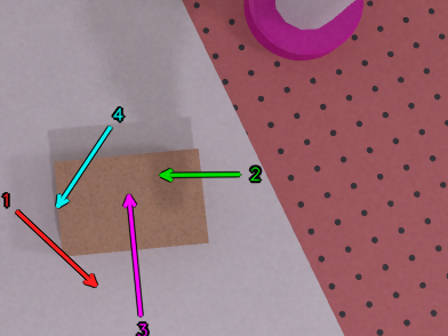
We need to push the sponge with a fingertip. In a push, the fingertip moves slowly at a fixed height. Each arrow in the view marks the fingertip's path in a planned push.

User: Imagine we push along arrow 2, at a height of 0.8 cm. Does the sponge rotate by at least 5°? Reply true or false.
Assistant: true
